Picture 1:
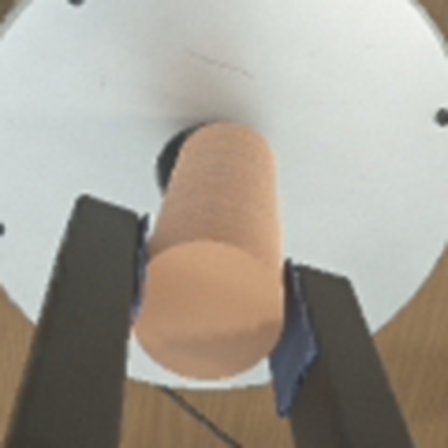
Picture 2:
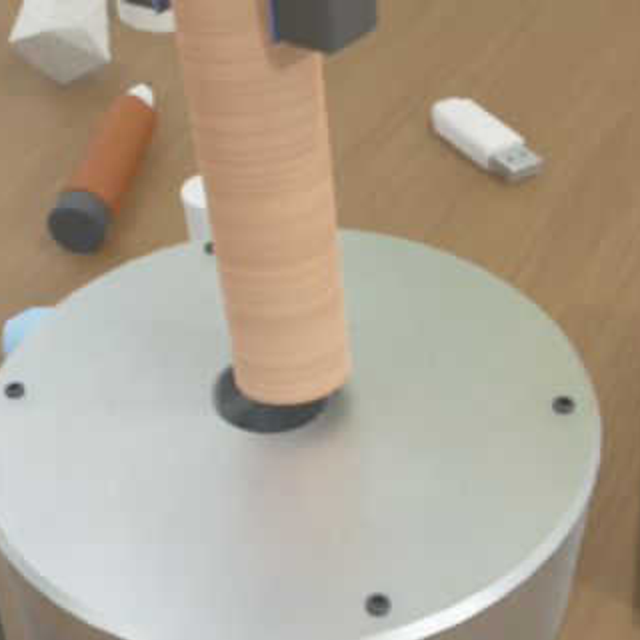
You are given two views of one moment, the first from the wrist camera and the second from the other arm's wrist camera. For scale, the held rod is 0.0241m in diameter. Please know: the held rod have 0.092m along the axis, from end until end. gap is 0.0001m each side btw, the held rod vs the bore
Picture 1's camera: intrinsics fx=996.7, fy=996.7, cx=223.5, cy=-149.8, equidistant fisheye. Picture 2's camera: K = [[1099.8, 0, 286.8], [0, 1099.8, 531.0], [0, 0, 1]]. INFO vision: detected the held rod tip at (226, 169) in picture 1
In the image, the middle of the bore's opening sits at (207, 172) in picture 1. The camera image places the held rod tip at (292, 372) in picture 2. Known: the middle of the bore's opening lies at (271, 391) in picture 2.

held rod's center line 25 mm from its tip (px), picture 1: (222, 197)
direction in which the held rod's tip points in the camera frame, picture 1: [0.04, 0.07, 1.00]
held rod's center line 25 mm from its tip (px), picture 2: (277, 262)
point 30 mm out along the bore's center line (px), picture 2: (261, 273)
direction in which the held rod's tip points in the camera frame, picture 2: [0.12, 0.77, 0.63]
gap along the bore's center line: 4.3 mm
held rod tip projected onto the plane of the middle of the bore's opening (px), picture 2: (293, 388)
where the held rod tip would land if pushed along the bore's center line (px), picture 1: (224, 163)

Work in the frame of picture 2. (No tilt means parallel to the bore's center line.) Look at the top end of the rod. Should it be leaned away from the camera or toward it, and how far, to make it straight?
Toward the camera, 10 degrees

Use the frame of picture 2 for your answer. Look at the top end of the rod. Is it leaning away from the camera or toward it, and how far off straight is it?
Away from the camera, 10 degrees

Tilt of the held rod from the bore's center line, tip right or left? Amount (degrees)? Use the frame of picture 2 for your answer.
4° right

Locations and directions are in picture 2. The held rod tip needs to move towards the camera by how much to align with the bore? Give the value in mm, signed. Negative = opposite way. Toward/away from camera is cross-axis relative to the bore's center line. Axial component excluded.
0.6

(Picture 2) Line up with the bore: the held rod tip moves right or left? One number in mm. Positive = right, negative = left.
-4.8

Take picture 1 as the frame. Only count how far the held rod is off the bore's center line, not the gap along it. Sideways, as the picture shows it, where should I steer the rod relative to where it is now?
Further left
